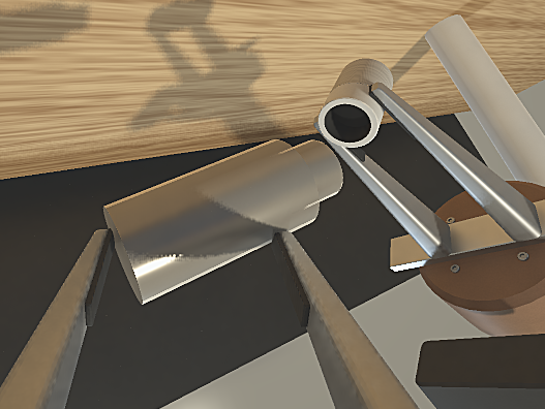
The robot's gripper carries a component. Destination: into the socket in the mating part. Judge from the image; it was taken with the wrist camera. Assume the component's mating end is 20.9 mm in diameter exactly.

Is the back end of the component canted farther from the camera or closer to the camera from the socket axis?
farther
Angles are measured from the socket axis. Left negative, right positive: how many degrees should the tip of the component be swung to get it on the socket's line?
-34°
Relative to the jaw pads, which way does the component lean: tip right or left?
right
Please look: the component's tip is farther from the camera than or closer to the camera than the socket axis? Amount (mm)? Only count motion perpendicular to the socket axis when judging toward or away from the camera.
closer, 17.9 mm
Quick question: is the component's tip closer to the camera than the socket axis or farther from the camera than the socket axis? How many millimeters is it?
closer, 17.9 mm
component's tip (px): [322, 166]
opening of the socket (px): [347, 123]
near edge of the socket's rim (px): [355, 105]
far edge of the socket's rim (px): [339, 140]
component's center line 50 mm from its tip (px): [197, 221]
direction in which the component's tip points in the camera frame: [0.89, -0.34, 0.31]
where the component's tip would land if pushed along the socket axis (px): [357, 91]
